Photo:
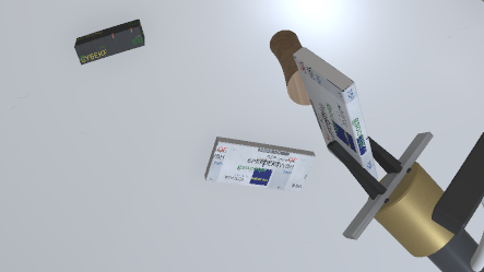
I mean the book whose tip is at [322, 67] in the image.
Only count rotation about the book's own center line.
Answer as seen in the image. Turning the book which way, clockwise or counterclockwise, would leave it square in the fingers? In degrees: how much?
Counterclockwise, 12°
